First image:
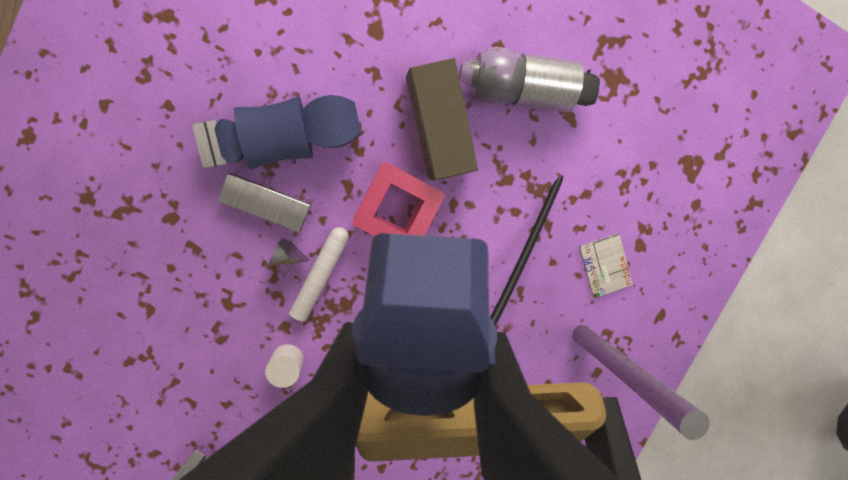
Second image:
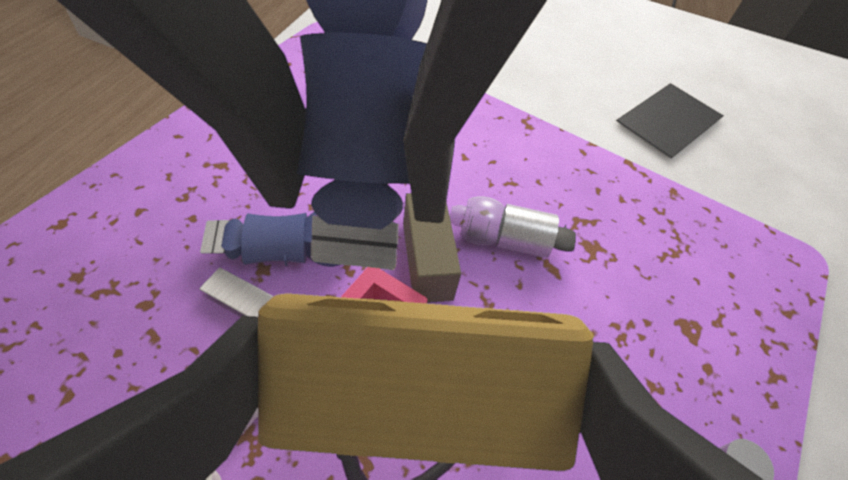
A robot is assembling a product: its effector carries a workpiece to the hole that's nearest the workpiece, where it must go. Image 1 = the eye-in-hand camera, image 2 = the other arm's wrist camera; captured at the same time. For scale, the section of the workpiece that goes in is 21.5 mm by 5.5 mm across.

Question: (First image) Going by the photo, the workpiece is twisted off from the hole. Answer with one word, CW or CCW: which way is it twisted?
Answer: CW
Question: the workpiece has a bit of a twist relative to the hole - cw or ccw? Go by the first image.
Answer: cw
